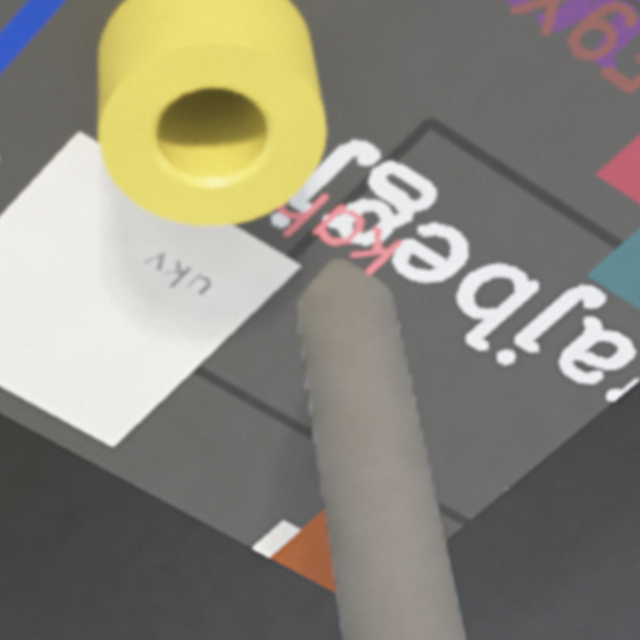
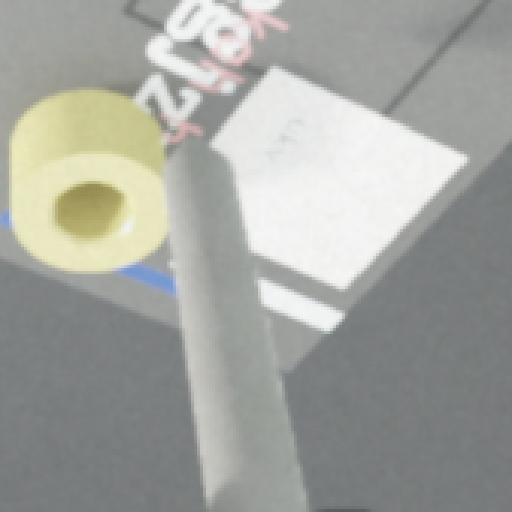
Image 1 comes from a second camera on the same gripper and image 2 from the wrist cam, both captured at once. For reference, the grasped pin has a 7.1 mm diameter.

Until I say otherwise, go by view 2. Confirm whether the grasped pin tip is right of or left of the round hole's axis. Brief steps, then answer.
Tip at [192, 145], round hole at [92, 213]
Gap along the axis ≈ 2.0 mm
Pushed straight in, it lands at [190, 131]
Its miss has a component of 107.7 px right
Scale that way ≈ 9.91 px/mm
Offset = 107.7 / 9.91 = 10.9 mm
Answer: right

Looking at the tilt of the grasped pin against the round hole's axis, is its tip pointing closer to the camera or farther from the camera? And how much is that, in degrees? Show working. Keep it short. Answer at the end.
If it were straight, the grasped pin would be seen about 42° from end-on
It's seen about 42° from end-on
Its back end leans 42 - 42 = 0°
Answer: 0°

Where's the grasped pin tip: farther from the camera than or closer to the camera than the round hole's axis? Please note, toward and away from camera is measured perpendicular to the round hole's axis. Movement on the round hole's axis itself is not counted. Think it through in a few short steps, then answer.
View 2: tip at [192, 145], round hole at [92, 213]
View 1: tip at [338, 270], round hole at [212, 137]
Let g be the gap along the axis, d the offset away from view 2's camera, and s the offset to the right in view 2
s ≈ 10.9 mm
In view 2 it looks -5.9 mm out along the axis: 0.69 g + 0.72 d - 0.04 s = -5.9
In view 1 it looks 8.4 mm across the axis (right is positive): -0.99 d - 0.1 s = 8.4
Solving: g = 2.1 mm, d = -9.6 mm
Answer: closer
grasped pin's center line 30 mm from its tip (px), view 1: [397, 606]
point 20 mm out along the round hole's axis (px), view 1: [230, 330]
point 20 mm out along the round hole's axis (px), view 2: [104, 371]
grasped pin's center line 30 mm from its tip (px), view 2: [238, 399]
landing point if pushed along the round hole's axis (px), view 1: [335, 252]

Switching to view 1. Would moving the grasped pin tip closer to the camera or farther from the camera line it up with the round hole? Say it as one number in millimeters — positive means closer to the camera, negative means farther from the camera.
12.2
